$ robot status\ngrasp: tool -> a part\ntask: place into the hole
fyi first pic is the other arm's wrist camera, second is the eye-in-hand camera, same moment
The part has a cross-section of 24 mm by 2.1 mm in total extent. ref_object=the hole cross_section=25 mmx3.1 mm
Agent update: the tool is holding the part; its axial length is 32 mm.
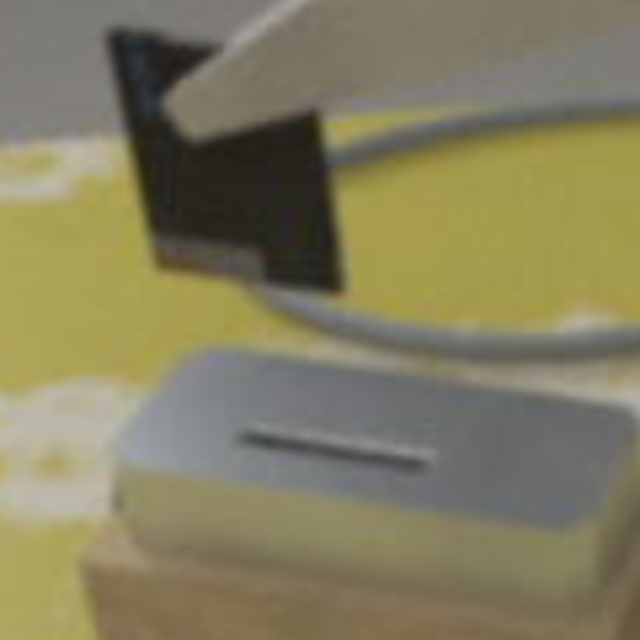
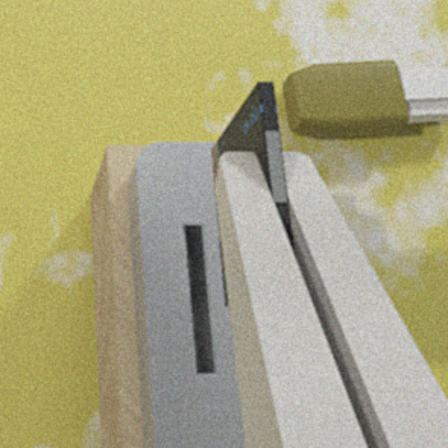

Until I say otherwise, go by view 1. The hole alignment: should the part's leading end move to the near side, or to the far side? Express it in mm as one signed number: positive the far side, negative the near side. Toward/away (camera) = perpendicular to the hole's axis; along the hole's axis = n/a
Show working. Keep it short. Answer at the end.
View 1: leading end at [251, 280], hole at [334, 448]
View 2: leading end at [224, 225], hole at [199, 296]
Let g be the gap along the axis, d the offset away from view 1's camera, and s the offset to the right in view 1
s ≈ -6.4 mm
In view 1 it looks 21.7 mm out along the axis: 0.81 g + 0.59 d + 0.01 s = 21.7
In view 2 it looks 9.6 mm out along the axis: 0.23 g + 0.97 d - 0.09 s = 9.6
Solving: g = 24.3 mm, d = 3.5 mm
Final answer: -3.5

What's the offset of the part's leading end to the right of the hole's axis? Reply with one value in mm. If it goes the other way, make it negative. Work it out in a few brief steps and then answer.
Leading end at [251, 280], hole at [334, 448]
Gap along the axis ≈ 24.4 mm
Pushed straight in, it lands at [280, 440]
Its miss has a component of 51.5 px left
Scale that way ≈ 8.1 px/mm
Offset = 51.5 / 8.1 = 6.4 mm
Final answer: -6.4
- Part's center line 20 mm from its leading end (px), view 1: [224, 135]
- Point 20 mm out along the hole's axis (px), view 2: [222, 278]
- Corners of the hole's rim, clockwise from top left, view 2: [184, 224], [201, 224], [215, 373], [197, 373]
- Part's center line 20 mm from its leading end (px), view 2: [254, 195]
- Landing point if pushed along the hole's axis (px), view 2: [196, 253]

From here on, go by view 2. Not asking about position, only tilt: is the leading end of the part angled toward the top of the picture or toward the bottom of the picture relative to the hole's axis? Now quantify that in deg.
0°

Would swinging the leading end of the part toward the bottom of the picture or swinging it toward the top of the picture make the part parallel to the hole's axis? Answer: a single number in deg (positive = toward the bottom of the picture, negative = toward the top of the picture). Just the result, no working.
0
